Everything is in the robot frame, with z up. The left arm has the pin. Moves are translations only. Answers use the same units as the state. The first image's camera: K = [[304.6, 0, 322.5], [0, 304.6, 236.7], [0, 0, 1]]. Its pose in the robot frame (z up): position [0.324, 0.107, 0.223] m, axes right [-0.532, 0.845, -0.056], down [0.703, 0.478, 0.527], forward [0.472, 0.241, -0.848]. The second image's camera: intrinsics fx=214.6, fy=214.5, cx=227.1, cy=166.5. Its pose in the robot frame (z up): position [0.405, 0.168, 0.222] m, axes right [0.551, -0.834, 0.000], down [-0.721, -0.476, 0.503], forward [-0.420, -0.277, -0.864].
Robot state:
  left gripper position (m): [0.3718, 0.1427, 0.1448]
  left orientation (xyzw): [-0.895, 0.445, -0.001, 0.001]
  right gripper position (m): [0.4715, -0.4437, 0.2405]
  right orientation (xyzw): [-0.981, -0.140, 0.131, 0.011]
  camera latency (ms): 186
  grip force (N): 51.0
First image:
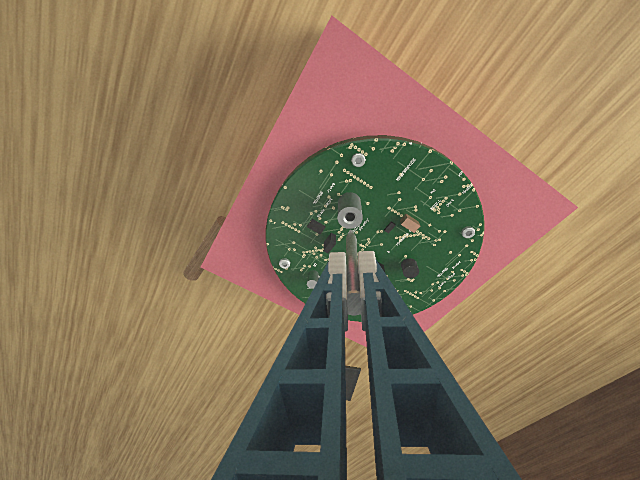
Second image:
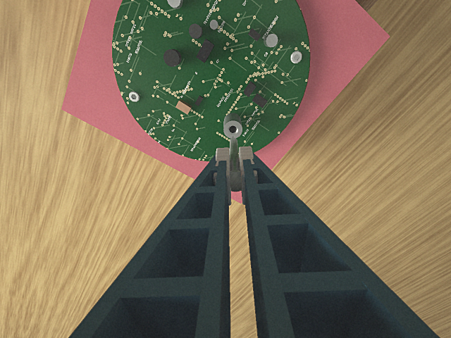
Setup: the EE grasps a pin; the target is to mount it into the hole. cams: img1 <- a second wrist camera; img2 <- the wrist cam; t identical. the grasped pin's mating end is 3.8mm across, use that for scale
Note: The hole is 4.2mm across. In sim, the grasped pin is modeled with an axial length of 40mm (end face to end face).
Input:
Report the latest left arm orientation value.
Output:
[-0.895, 0.445, -0.001, 0.001]
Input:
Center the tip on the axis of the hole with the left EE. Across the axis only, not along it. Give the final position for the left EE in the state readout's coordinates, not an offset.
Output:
[0.3718, 0.1426, 0.1448]
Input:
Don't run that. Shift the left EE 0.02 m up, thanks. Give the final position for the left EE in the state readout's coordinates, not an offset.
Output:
[0.3718, 0.1427, 0.1648]
